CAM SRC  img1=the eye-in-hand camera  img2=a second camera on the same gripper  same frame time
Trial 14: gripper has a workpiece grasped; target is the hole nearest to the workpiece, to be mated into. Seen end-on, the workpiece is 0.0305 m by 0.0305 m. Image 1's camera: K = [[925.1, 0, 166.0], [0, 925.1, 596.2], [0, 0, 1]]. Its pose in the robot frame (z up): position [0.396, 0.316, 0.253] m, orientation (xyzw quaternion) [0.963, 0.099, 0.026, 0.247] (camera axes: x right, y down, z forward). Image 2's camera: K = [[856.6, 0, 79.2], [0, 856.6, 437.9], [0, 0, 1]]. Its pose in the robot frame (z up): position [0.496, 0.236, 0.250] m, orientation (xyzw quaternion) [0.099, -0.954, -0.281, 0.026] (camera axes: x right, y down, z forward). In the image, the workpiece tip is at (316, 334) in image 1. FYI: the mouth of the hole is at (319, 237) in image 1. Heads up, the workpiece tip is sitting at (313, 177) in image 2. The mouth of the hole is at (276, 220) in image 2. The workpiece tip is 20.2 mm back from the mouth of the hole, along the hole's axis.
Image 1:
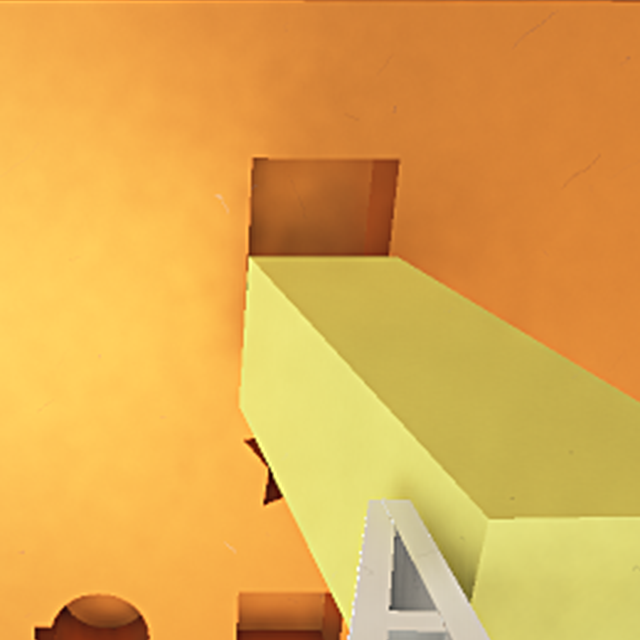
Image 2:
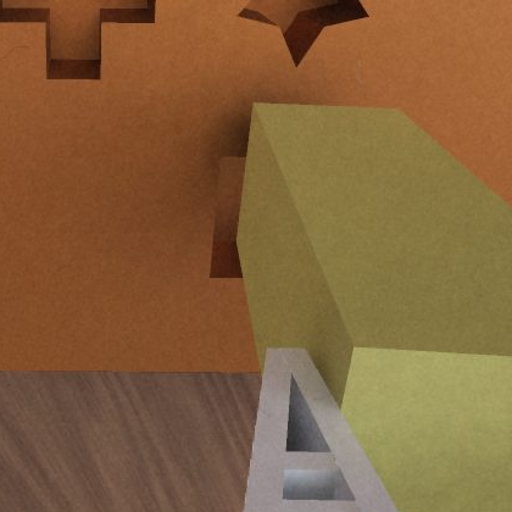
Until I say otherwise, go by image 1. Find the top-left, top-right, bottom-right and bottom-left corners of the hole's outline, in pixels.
(252, 158), (400, 158), (382, 310), (245, 309)

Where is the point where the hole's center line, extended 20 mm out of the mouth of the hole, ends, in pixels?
(334, 251)

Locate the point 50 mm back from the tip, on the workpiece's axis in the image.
(387, 413)

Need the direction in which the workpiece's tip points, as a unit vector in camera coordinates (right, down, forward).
[-0.09, -0.50, 0.86]

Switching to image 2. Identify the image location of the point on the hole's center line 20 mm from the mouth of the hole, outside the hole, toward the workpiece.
(292, 248)

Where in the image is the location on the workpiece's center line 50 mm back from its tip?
(353, 253)

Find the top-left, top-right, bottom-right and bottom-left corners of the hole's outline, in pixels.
(220, 156), (349, 157), (328, 278), (209, 277)

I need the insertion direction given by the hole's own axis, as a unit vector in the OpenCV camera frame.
[0.01, -0.54, 0.84]

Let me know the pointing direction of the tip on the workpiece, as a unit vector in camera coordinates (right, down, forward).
[0.09, -0.52, 0.85]

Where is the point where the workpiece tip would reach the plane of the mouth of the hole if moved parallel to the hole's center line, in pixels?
(294, 154)

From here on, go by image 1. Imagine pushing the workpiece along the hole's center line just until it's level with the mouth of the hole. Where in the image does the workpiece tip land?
(303, 313)

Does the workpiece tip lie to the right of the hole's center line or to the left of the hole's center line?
Left

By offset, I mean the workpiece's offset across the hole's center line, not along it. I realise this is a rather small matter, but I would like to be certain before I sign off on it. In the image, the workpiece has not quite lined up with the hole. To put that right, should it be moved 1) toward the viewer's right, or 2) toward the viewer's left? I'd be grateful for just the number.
1

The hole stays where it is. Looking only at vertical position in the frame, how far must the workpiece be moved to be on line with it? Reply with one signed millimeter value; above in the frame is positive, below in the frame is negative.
+16.3 mm

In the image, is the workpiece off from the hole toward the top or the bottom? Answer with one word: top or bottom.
bottom

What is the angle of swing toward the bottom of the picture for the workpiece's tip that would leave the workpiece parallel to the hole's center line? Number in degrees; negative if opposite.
1.3

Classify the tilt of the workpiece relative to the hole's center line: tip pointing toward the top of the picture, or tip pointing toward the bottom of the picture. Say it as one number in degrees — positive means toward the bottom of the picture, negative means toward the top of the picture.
-1.3

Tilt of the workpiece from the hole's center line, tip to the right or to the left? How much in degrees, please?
Left, 5.1°

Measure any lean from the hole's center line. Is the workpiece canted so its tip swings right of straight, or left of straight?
Left
